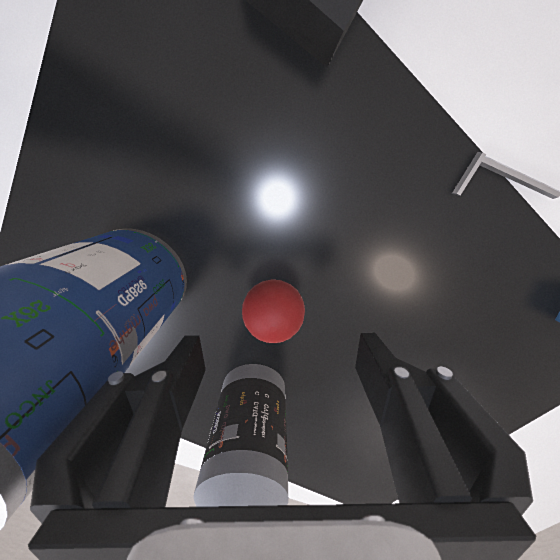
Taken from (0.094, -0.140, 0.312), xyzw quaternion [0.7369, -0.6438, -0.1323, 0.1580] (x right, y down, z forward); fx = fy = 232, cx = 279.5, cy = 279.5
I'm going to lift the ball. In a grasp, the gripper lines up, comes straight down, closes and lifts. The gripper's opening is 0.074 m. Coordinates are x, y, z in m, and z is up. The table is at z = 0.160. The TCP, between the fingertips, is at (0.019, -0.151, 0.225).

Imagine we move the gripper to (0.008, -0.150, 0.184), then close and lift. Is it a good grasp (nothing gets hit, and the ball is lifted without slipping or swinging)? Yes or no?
Yes

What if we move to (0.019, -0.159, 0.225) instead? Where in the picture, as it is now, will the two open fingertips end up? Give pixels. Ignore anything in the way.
(219, 355) and (373, 352)

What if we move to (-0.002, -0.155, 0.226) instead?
(209, 387) and (354, 384)

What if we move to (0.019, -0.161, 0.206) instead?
(231, 331) and (364, 329)

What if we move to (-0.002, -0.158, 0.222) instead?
(217, 381) and (357, 379)
